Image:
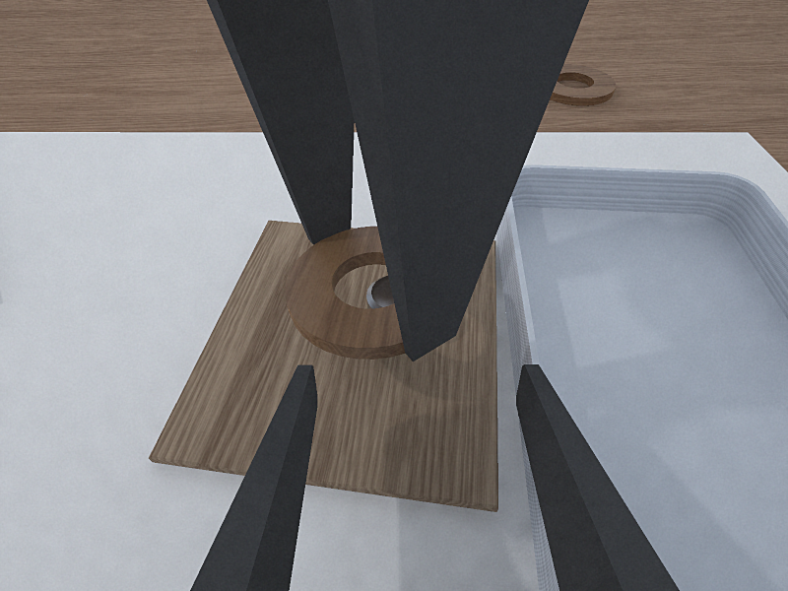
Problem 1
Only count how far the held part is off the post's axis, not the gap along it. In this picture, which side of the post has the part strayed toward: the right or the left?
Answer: It has strayed toward the left.
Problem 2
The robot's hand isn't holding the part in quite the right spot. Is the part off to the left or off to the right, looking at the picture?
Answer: It's off to the left.
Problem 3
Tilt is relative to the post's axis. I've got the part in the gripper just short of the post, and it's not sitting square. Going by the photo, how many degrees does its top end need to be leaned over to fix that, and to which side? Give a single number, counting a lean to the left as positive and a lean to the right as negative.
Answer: -2°
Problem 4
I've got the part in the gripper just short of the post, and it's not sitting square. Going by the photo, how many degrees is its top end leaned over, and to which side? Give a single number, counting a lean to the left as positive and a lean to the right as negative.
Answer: 2°
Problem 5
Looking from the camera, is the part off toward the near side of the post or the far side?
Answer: Near side
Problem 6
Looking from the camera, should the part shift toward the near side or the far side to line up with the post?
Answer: Far side
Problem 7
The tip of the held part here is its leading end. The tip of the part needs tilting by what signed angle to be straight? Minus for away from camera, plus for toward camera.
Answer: -3°
